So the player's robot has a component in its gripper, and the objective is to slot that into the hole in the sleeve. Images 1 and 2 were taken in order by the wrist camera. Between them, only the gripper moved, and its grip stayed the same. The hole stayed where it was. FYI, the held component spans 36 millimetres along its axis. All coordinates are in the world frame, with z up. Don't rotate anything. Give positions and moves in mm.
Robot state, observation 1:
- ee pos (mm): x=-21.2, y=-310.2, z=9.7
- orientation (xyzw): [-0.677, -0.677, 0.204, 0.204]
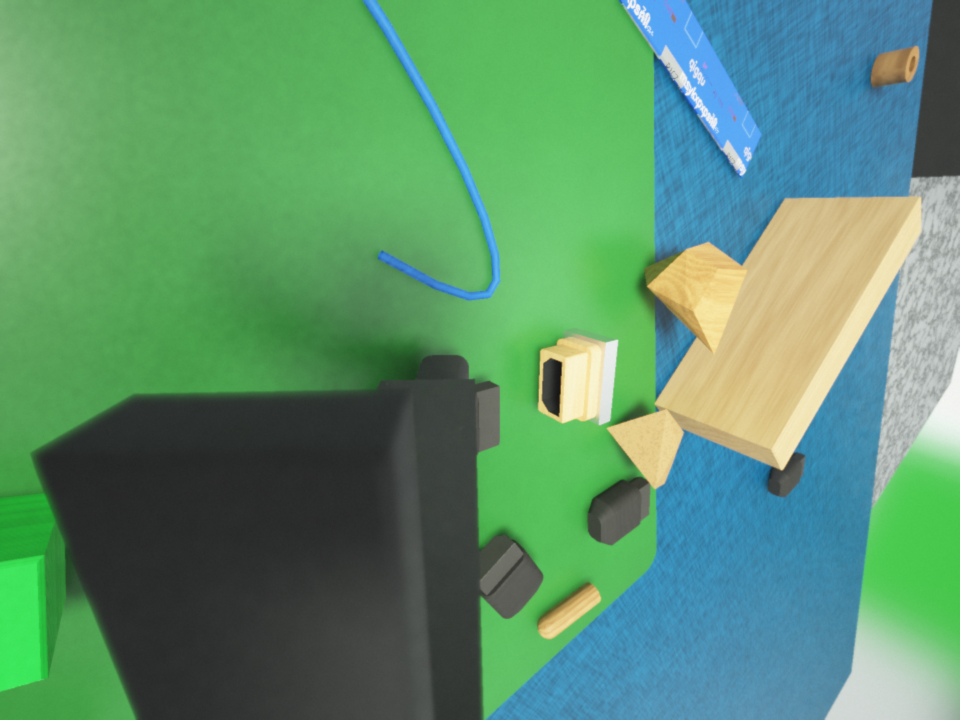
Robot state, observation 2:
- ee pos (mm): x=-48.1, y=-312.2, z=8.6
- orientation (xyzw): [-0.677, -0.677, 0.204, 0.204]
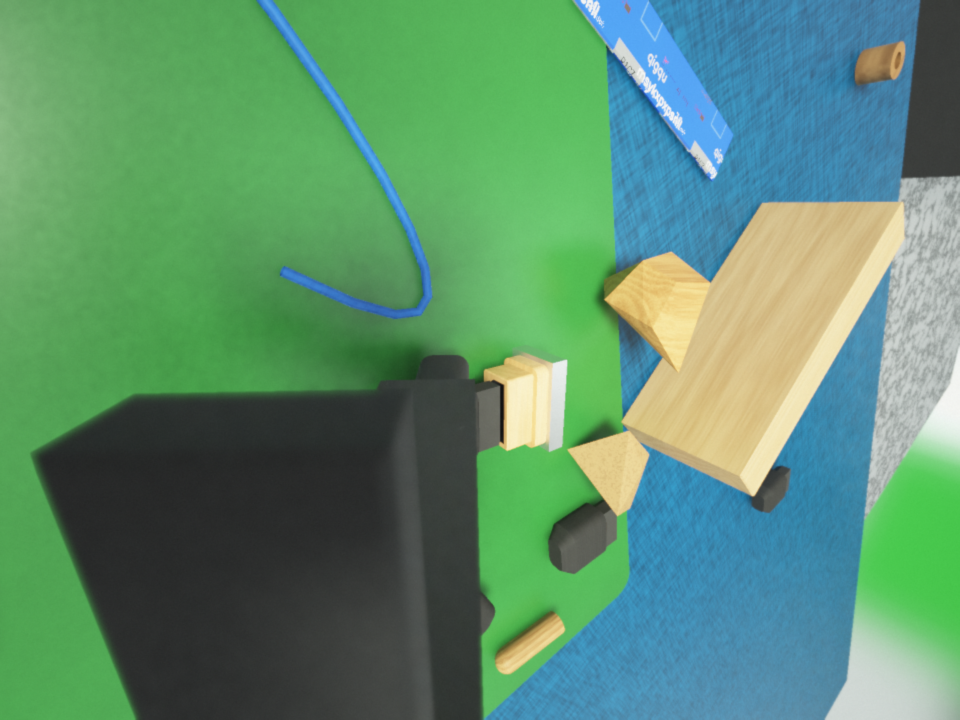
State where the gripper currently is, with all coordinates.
x=-48.1, y=-312.2, z=8.6
